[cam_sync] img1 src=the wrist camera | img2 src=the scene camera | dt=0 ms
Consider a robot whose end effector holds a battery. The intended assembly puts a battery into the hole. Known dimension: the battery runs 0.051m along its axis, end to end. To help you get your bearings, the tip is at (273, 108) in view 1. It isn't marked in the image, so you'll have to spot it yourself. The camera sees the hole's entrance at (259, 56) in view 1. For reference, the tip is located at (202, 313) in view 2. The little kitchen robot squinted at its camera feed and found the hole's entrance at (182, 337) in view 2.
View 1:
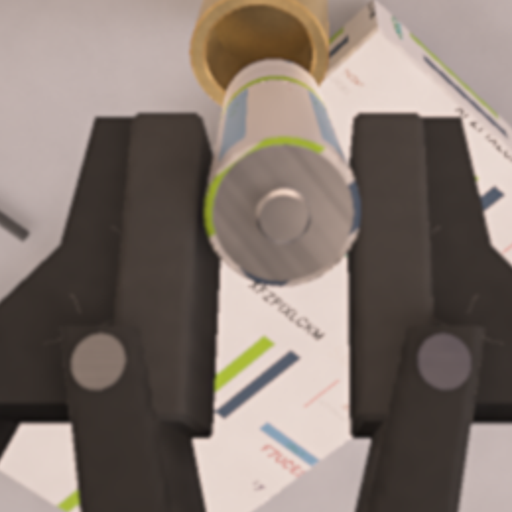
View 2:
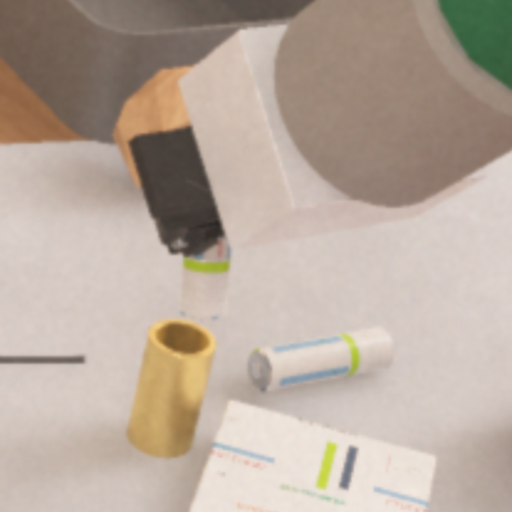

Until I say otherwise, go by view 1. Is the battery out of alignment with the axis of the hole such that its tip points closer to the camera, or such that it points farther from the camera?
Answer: farther
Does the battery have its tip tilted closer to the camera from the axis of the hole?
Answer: no
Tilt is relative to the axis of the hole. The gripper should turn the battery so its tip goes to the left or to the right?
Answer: So the tip goes to the right.
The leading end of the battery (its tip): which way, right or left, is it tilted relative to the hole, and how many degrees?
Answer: Left, 2°
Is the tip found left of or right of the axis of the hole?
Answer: right
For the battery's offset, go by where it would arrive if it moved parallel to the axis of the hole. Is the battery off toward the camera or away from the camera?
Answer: away from the camera
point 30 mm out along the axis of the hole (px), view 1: (245, 158)
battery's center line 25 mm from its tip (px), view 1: (277, 149)
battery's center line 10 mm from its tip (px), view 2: (204, 281)
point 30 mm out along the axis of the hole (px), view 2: (201, 254)
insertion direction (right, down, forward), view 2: [-0.12, 0.81, 0.57]
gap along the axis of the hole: 10.3 mm
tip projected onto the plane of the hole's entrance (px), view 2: (195, 342)
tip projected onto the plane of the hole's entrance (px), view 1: (276, 77)
